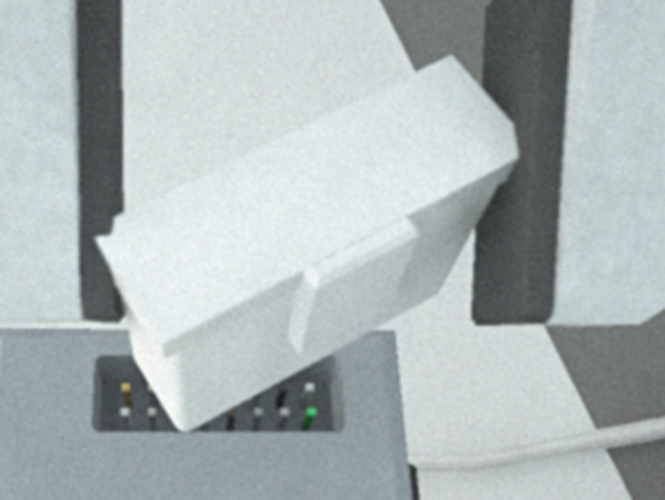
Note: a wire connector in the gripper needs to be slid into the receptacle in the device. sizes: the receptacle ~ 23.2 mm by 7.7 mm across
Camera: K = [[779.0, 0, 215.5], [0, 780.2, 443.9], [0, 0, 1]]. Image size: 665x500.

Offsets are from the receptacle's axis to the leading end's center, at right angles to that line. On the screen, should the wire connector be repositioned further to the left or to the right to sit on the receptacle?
It should be repositioned further to the left.
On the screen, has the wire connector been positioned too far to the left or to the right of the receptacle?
It has been positioned too far to the right.
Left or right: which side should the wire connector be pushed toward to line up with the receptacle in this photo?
left
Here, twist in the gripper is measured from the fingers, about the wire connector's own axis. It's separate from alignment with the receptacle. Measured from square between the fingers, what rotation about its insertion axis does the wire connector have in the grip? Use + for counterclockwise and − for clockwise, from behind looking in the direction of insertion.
29.9°
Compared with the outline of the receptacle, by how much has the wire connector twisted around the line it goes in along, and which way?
Anticlockwise, 29.9°.
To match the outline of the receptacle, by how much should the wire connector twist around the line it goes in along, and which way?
Clockwise, 29.9°.
